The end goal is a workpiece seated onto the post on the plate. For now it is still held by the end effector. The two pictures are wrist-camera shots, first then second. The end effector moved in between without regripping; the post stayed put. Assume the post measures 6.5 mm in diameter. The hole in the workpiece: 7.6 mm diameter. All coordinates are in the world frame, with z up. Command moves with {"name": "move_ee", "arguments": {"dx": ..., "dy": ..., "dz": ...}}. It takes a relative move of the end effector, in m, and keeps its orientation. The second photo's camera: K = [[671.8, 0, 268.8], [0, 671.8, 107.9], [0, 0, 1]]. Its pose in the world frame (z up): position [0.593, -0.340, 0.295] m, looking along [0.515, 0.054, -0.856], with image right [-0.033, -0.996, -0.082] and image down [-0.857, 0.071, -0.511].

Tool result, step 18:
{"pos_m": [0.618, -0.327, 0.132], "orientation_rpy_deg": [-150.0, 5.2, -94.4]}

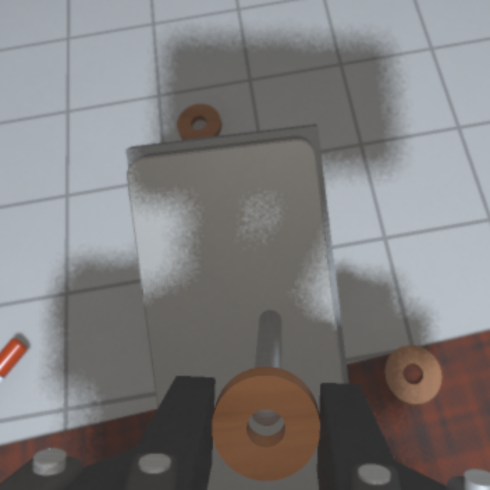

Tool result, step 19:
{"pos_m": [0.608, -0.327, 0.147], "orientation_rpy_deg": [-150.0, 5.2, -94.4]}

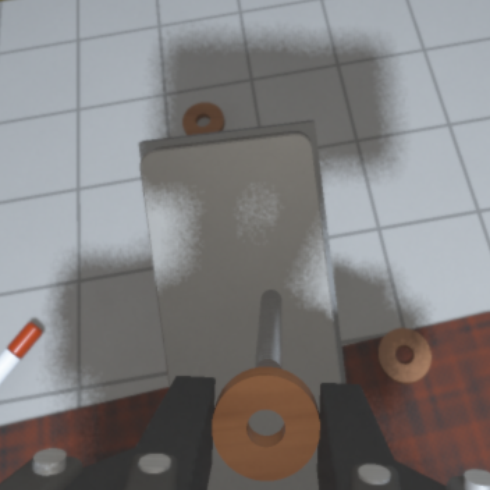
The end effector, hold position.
{"name": "move_ee", "arguments": {"dx": 0.000, "dy": 0.000, "dz": 0.000}}
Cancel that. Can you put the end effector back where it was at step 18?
{"name": "move_ee", "arguments": {"dx": 0.010, "dy": 0.000, "dz": -0.015}}
